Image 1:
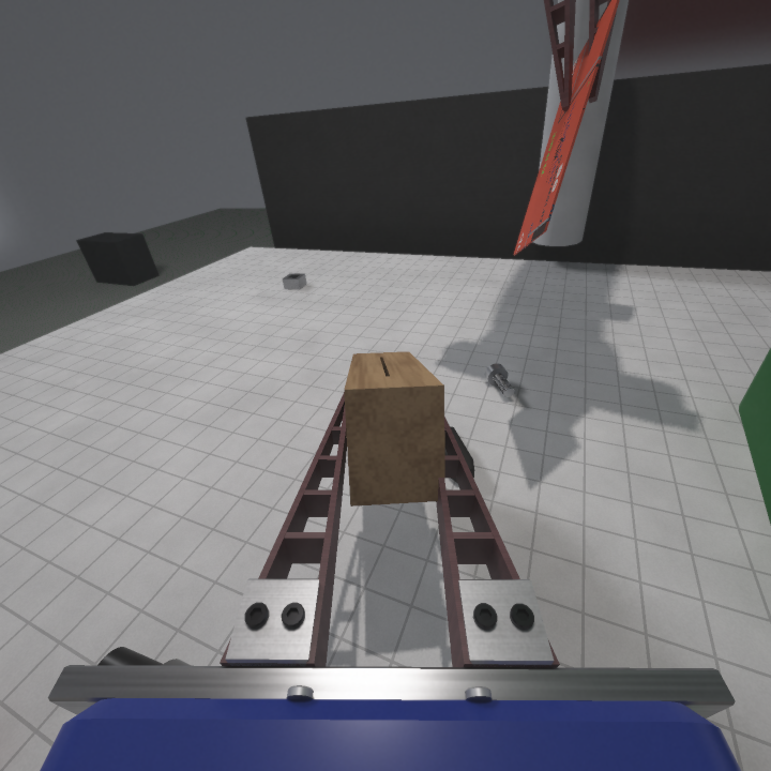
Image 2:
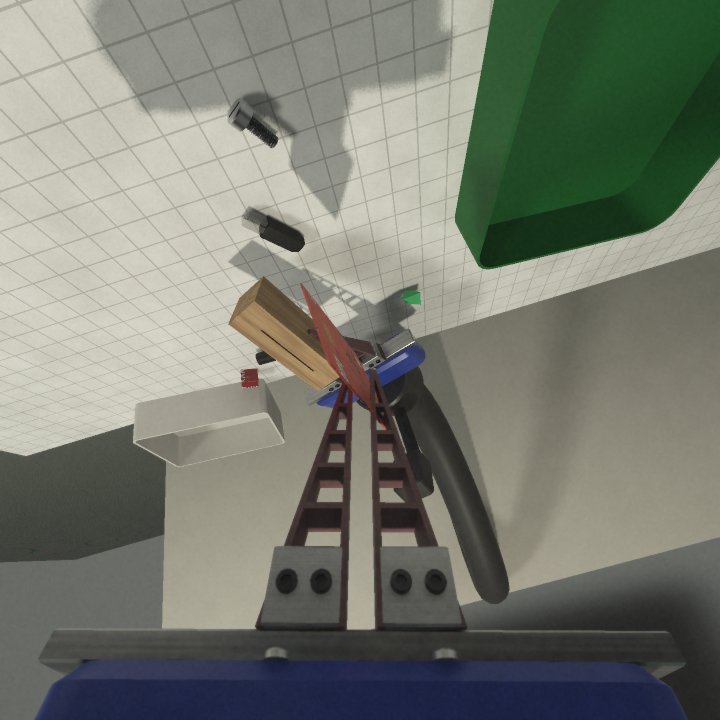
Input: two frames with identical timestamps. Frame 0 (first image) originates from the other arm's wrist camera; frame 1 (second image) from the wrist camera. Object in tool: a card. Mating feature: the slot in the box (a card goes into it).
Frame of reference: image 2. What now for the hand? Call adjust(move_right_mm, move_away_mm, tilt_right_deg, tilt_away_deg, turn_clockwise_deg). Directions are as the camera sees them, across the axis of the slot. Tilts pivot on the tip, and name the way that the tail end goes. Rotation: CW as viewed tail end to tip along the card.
adjust(-23.1, 67.3, -10, 13, -9)

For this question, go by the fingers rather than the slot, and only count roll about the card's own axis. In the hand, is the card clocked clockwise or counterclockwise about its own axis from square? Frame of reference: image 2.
counterclockwise
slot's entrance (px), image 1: [384, 365]
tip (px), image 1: [527, 245]
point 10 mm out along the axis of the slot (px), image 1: [383, 340]
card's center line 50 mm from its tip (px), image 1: [564, 125]
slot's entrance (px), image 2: [288, 351]
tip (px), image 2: [329, 320]
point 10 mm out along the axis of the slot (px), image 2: [287, 360]
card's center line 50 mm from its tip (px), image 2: [349, 363]
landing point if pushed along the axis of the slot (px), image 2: [331, 279]
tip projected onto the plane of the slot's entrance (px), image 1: [523, 352]

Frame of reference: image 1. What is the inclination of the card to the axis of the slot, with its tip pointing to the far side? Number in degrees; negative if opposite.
-3

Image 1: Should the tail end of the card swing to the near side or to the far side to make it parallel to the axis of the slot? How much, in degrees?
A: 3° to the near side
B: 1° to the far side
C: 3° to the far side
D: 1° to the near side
A

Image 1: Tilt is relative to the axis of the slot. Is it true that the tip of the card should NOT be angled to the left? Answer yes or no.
yes
